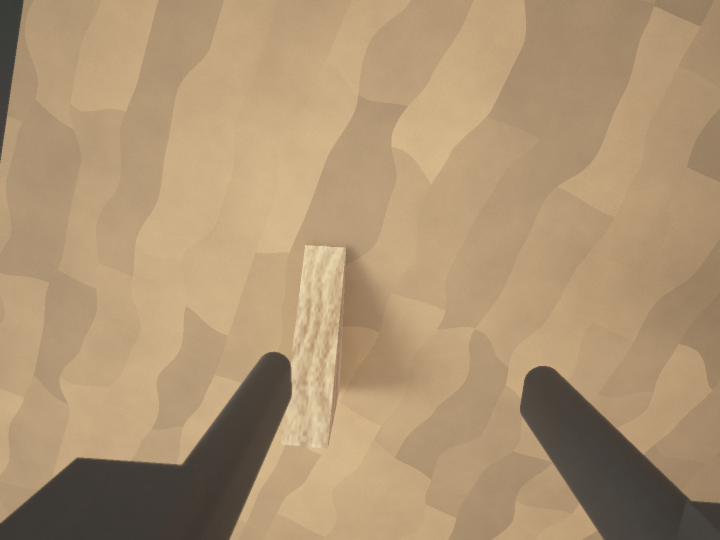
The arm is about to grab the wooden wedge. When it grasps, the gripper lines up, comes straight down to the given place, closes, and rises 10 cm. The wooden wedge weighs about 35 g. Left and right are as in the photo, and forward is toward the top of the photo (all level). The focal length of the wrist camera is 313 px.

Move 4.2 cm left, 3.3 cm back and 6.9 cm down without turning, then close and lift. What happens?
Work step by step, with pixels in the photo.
Open fingertips: [254, 361] and [377, 368]
Their height above the table: 2.6 cm
Way in: clear.
The fingers overlap it by 1.3 cm from their tips.
Width at the pads: 2.3 cm
Once gripped, the pads press on it head-on.
Weight: about 35 g
Center of mass: [318, 354], 0.2 cm horizontally from the middle of where it's gripped
The pads can hold that.
Answer: It's held firmly, and lifts cleanly.

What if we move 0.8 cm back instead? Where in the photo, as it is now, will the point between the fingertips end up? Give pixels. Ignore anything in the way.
[403, 408]

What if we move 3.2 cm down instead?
[398, 339]

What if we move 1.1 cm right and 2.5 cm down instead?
[428, 348]

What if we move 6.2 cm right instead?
[621, 393]

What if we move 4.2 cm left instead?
[265, 381]

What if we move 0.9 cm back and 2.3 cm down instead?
[398, 372]

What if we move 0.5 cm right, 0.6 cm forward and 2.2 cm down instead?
[413, 335]
